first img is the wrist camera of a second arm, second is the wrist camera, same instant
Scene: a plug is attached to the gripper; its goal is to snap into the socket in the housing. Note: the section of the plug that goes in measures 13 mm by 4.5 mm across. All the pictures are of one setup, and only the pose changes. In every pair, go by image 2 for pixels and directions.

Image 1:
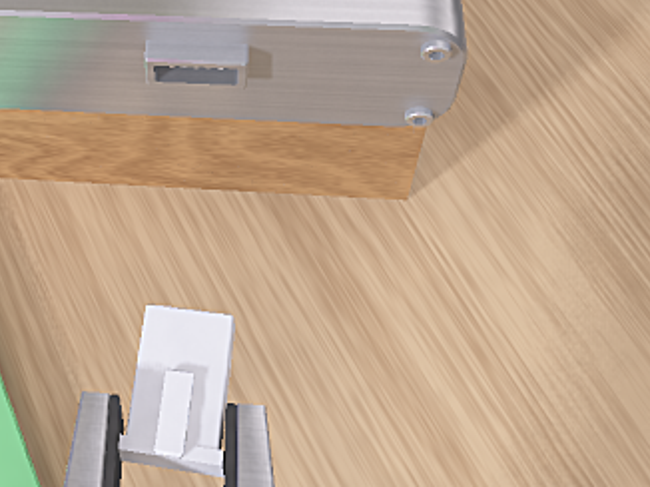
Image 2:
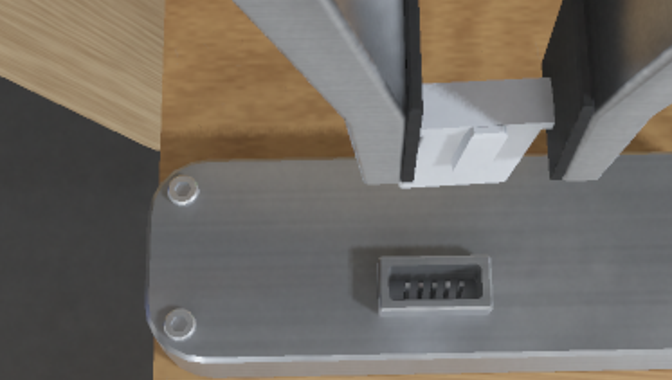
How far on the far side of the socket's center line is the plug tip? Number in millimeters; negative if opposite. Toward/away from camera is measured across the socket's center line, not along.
+3.9
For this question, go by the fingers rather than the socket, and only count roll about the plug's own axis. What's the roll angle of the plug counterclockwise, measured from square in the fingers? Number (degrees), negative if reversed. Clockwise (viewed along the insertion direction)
+4
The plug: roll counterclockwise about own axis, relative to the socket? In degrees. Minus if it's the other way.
+4
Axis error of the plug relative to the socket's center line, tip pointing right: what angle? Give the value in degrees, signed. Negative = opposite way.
-6
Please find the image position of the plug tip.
(450, 167)
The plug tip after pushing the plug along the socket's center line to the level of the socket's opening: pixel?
(431, 255)

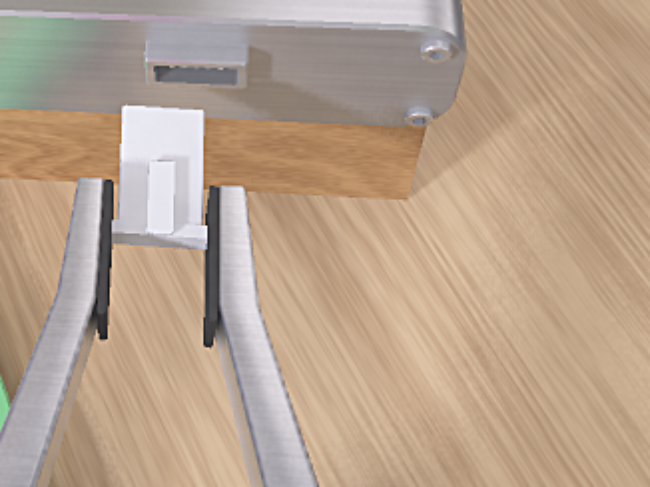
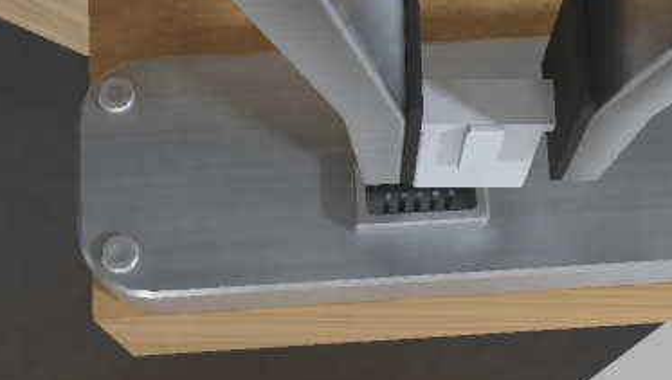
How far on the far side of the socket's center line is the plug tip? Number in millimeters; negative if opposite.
+2.5
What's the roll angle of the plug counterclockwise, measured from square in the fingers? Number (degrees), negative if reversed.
-1
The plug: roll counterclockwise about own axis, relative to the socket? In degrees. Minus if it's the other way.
-4
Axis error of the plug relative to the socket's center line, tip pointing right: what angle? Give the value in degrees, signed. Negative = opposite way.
+2
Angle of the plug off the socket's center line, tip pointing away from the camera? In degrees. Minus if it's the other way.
-3
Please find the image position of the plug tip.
(467, 170)
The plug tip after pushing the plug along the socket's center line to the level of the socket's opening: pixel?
(461, 185)
